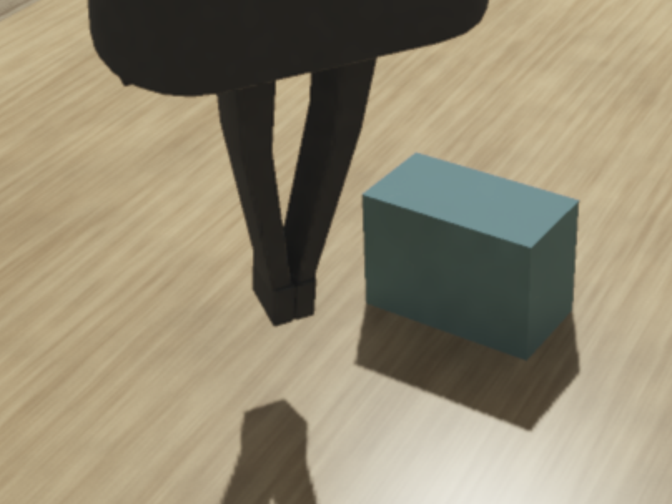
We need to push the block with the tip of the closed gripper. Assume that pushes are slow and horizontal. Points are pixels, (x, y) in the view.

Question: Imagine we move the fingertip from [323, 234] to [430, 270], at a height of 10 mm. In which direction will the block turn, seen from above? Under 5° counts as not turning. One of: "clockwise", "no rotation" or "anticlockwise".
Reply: no rotation
